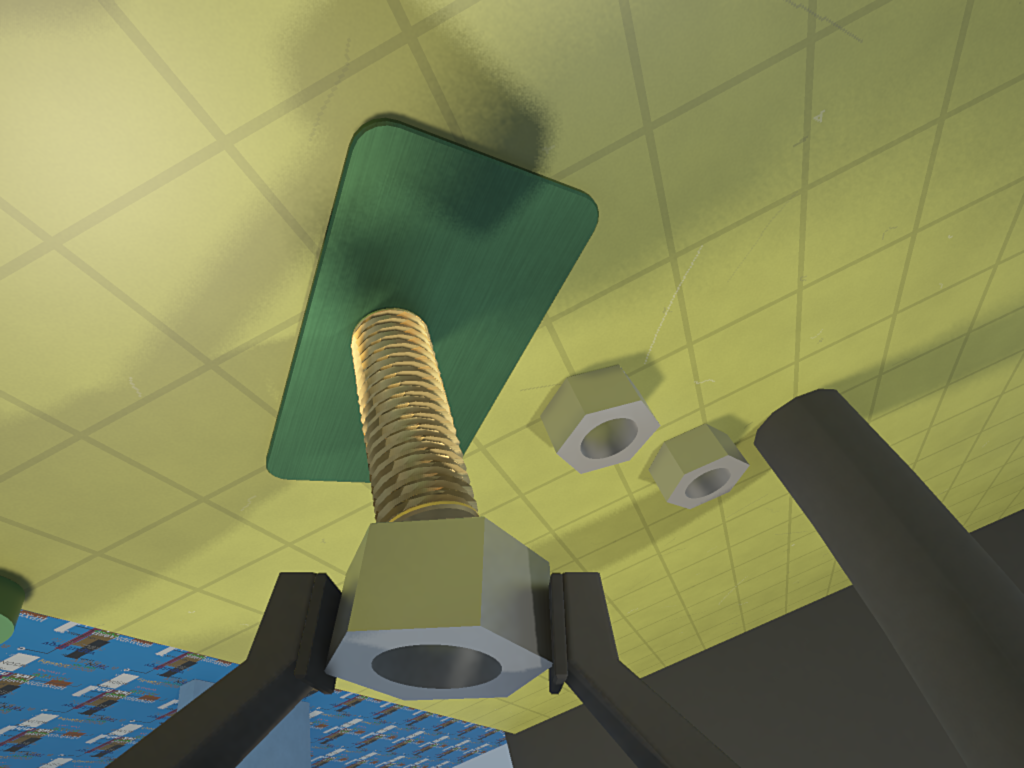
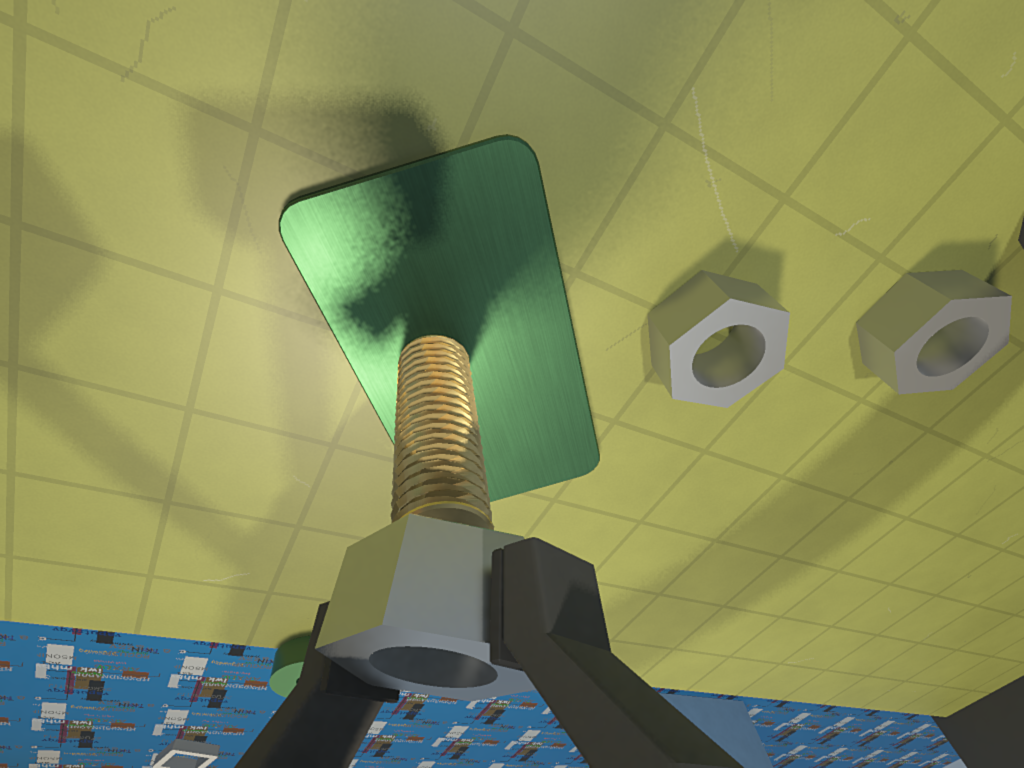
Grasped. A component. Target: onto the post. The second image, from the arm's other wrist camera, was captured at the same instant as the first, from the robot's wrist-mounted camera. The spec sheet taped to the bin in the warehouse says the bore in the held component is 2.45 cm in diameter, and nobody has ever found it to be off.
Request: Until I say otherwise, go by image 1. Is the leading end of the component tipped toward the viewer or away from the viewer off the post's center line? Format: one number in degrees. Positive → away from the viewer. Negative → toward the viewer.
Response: 1
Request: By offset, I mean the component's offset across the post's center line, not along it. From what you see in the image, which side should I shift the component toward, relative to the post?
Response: The left
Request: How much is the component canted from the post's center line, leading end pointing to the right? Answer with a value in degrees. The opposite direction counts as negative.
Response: 16
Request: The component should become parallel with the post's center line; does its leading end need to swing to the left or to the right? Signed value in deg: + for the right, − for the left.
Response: -16
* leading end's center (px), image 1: (446, 566)
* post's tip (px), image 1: (431, 536)
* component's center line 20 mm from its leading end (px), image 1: (437, 666)
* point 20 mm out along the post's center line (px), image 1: (449, 624)
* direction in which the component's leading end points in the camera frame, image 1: [0.00, -0.70, 0.71]
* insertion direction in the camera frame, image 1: [-0.28, -0.69, 0.67]
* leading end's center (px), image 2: (451, 565)
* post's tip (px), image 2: (443, 539)
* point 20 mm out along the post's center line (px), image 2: (447, 622)
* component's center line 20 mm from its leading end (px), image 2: (433, 666)
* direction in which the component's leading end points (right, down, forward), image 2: [0.09, -0.72, 0.69]
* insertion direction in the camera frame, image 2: [-0.15, -0.59, 0.79]
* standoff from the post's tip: 8 mm
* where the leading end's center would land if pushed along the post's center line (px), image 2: (449, 536)
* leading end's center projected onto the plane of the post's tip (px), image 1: (439, 534)
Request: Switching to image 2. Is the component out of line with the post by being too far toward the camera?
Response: Yes
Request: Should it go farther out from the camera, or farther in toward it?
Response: Farther out from the camera, 1 mm.
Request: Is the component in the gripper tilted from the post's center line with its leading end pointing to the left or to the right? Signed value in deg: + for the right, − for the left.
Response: 13
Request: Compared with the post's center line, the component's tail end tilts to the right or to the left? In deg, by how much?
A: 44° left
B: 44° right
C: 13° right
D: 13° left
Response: D
